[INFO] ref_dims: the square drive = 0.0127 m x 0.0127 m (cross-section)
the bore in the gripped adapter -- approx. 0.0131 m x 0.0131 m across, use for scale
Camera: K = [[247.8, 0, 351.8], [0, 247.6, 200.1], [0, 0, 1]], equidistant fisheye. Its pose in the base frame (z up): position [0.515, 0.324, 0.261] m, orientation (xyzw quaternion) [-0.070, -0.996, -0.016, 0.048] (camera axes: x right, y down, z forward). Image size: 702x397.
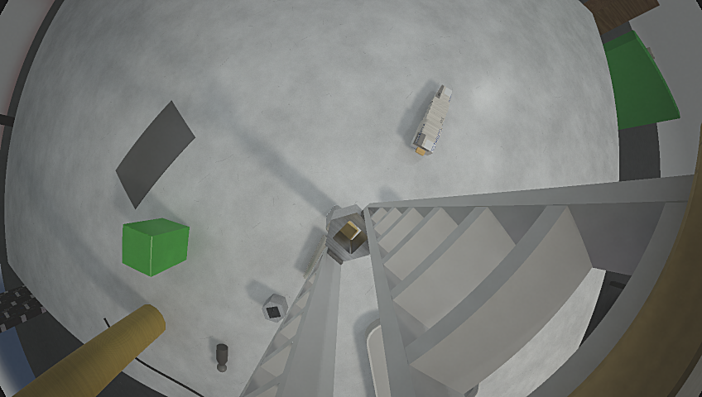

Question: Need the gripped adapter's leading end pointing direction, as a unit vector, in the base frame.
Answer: [-0.12, -0.13, -0.99]
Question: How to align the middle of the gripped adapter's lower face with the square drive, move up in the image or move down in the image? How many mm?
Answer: down, 4.0 mm
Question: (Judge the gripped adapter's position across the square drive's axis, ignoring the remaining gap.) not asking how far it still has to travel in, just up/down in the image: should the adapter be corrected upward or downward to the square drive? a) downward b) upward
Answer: a
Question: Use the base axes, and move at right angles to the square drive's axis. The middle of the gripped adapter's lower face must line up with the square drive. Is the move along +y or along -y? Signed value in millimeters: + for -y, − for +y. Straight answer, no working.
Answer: -3.5
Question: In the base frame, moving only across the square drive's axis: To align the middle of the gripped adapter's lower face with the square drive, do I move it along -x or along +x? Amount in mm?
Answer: +x, 4.1 mm
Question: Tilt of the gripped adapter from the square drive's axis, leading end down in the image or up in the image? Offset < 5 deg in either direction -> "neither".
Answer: up
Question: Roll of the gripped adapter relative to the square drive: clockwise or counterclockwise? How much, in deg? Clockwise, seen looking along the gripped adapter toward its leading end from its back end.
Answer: clockwise, 4 deg
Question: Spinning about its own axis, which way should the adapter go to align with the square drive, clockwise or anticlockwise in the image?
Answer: It should go anticlockwise.
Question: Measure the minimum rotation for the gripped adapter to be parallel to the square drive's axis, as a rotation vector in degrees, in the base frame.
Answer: [7, -7, 0]
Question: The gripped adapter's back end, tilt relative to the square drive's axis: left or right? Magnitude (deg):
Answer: left, 6 deg
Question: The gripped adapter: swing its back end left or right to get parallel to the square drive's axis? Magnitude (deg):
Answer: right, 6 deg
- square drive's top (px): (344, 231)
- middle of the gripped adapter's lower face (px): (350, 225)
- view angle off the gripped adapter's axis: 15 deg
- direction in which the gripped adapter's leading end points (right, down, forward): [0.00, -0.17, 0.99]
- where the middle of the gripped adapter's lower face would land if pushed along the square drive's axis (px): (350, 225)
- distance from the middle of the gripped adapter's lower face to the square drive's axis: 5.4 mm
